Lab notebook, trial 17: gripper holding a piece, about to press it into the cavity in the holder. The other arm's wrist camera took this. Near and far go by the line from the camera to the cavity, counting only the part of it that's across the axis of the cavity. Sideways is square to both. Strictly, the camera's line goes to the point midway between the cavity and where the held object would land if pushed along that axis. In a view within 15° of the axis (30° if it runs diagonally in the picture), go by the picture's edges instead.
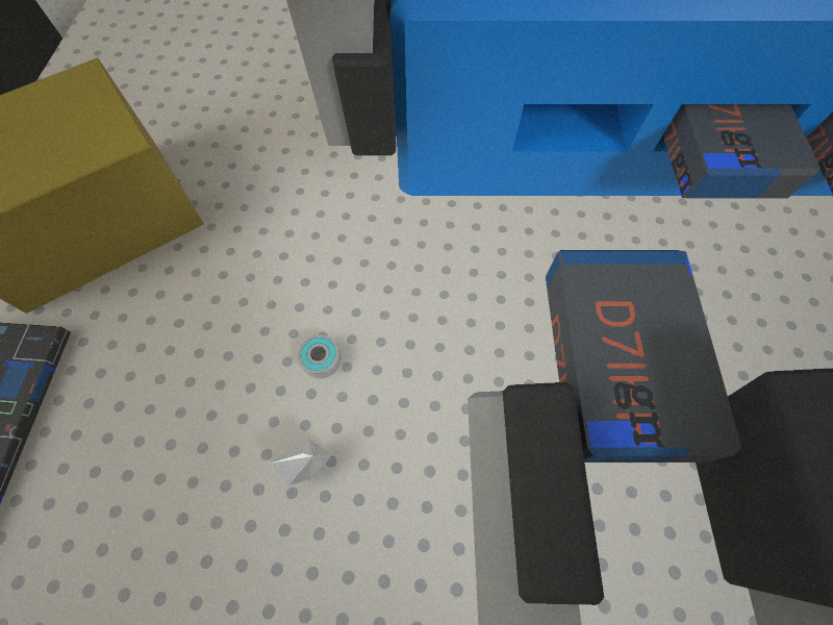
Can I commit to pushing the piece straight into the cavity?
Yes. It's lined up and straight, so push it straight in.
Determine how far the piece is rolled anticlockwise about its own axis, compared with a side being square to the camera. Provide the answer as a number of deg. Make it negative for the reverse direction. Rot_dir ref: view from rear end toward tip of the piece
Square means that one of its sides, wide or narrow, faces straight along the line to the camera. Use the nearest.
-26
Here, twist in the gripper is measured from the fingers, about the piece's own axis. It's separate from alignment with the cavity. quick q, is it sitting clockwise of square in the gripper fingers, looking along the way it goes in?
yes
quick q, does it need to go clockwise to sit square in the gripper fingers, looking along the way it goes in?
no
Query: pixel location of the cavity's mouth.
(578, 129)
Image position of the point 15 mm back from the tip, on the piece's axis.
(634, 373)
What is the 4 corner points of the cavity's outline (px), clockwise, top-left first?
(523, 104), (653, 104), (627, 151), (512, 151)
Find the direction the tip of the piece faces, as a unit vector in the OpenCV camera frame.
[0.00, -0.90, 0.43]
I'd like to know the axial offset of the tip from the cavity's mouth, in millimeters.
23.2
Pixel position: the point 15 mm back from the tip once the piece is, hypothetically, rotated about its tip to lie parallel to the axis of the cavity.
(634, 373)
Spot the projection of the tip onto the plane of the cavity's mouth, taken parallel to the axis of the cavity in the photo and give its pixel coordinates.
(583, 125)
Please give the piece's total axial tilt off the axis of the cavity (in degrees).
0
